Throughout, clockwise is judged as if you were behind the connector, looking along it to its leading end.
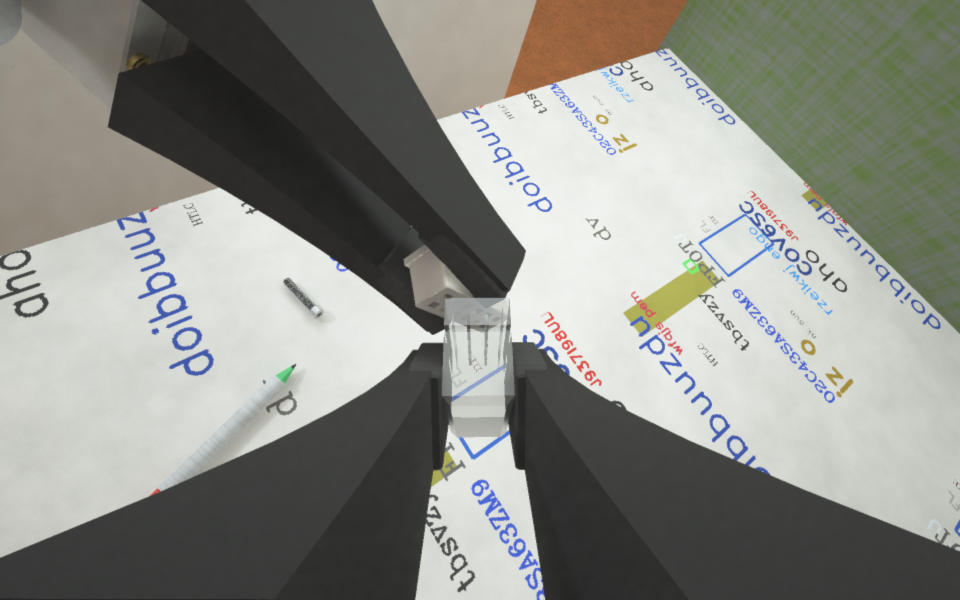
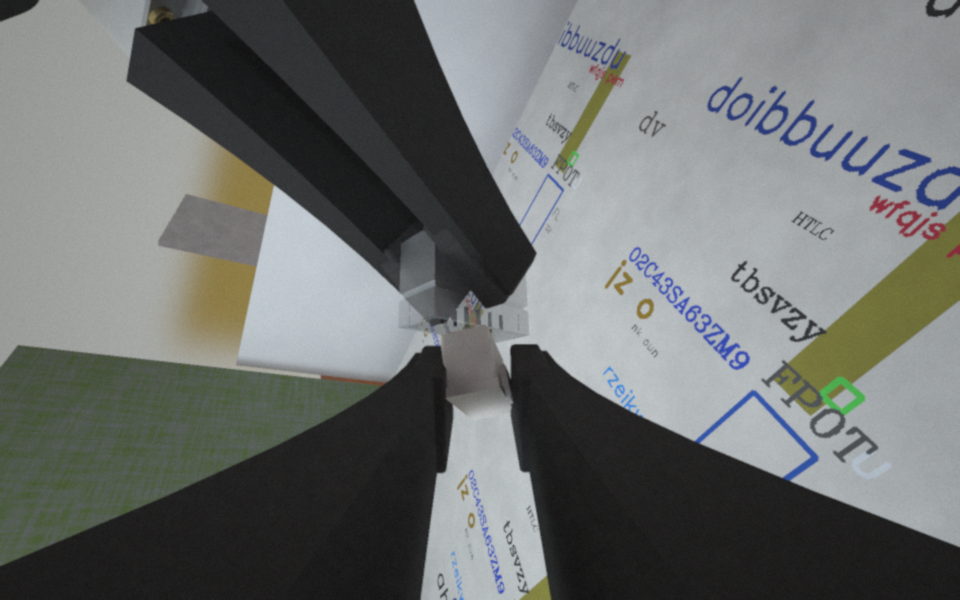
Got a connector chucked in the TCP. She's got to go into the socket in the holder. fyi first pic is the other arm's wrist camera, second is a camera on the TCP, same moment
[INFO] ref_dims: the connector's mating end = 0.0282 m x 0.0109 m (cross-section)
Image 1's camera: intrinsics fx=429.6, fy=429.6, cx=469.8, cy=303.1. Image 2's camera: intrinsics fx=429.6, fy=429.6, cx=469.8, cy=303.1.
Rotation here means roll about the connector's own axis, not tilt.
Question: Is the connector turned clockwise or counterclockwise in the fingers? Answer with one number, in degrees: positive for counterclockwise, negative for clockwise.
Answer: +9.8

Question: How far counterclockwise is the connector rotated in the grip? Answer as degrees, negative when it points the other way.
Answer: +9.8
